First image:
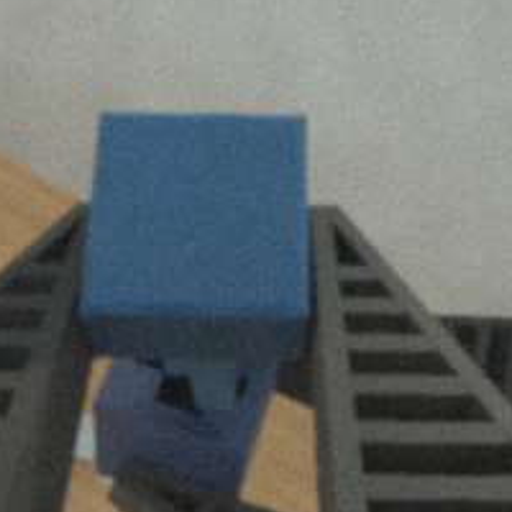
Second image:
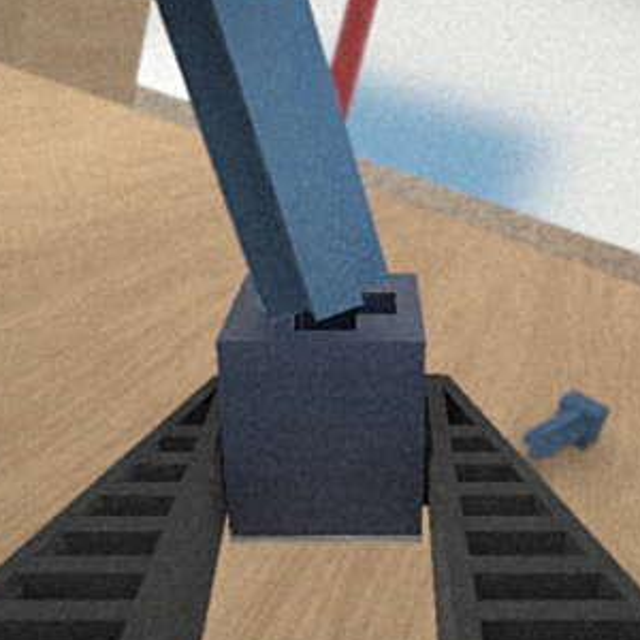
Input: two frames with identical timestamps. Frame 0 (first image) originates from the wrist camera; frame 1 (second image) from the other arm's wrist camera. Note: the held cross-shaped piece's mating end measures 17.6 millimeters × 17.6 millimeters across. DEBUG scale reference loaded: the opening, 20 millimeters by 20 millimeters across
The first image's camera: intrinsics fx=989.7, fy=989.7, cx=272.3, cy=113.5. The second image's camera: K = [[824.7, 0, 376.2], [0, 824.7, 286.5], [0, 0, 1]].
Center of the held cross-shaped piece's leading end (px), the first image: (218, 356)
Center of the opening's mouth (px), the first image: (196, 358)
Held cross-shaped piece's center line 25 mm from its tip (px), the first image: (213, 315)
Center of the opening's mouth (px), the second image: (326, 303)
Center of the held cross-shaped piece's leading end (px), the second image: (325, 295)
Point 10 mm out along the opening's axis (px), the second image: (325, 236)
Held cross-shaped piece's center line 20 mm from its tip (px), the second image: (281, 156)
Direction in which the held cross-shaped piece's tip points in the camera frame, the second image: [0.27, 0.91, 0.31]
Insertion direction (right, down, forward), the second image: [0.00, 0.94, 0.34]
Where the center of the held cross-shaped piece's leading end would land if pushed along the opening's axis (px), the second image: (326, 313)
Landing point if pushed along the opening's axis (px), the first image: (217, 364)
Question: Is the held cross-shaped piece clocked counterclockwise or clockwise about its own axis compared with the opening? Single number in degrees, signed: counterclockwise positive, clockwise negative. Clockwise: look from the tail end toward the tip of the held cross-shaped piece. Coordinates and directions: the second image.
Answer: +17
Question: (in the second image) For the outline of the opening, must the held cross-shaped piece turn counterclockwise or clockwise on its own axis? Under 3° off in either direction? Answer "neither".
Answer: Clockwise
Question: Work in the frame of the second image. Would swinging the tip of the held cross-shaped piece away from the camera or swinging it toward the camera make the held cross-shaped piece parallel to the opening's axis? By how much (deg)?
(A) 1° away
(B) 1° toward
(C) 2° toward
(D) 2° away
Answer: D
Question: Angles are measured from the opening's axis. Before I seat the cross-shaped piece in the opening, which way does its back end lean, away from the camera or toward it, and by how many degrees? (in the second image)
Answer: Away from the camera, by 2 degrees.
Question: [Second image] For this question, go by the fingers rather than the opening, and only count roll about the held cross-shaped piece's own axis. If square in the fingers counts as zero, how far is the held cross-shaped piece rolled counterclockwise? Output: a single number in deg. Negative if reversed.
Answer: 0
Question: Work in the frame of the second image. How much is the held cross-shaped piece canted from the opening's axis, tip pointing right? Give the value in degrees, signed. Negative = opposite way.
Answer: +16
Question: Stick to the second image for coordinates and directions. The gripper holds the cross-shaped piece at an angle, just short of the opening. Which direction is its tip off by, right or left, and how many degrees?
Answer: Right, 16 degrees
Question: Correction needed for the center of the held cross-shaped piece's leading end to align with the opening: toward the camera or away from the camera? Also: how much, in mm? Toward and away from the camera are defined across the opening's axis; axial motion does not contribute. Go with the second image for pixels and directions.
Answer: 4 mm away
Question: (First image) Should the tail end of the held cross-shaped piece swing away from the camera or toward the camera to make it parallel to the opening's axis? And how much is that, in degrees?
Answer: 15° away
